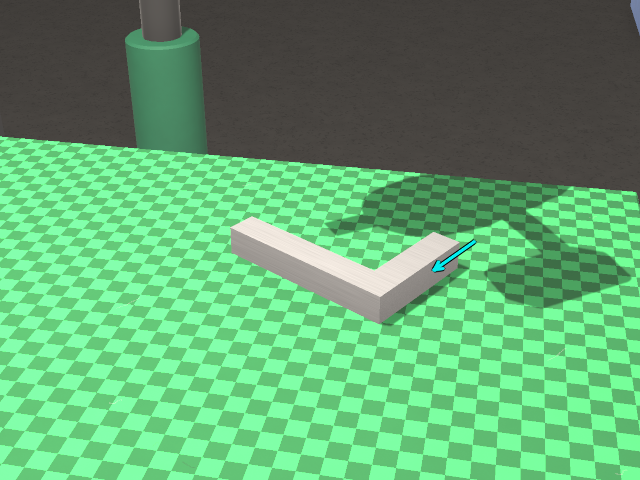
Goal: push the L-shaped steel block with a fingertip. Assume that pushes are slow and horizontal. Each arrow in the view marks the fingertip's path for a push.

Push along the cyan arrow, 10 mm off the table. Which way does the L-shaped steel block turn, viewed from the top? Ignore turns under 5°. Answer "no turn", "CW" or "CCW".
CW
